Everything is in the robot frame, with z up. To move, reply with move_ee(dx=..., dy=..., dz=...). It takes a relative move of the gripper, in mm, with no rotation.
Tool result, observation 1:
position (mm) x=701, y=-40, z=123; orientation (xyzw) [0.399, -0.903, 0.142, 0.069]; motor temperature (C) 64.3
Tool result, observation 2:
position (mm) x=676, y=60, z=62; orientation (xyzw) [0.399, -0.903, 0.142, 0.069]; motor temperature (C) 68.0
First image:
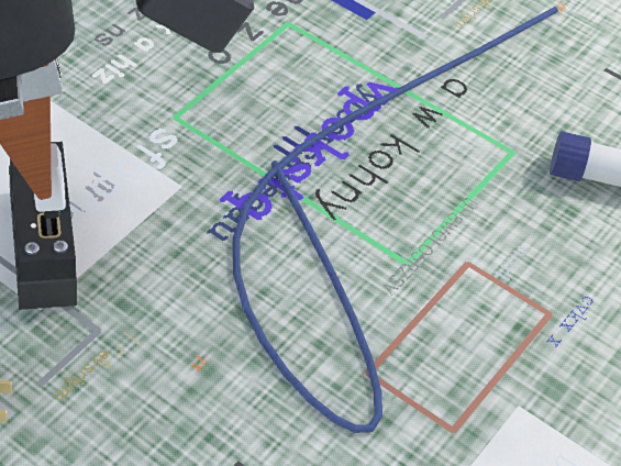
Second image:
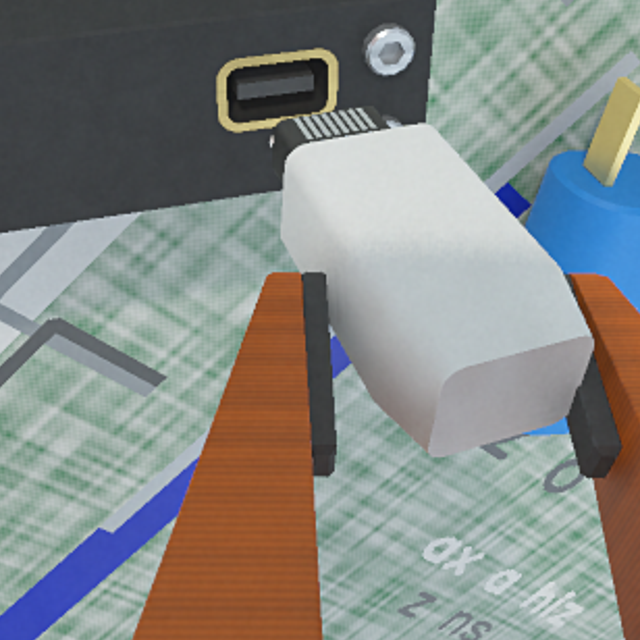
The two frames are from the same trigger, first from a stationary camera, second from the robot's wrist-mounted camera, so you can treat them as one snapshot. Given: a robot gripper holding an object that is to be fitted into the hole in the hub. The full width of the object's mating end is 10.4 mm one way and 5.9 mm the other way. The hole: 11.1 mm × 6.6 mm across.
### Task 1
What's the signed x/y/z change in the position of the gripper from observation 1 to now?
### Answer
x=-25, y=100, z=-61

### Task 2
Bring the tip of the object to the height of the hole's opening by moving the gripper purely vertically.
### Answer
move_ee(dx=0, dy=0, dz=-12)
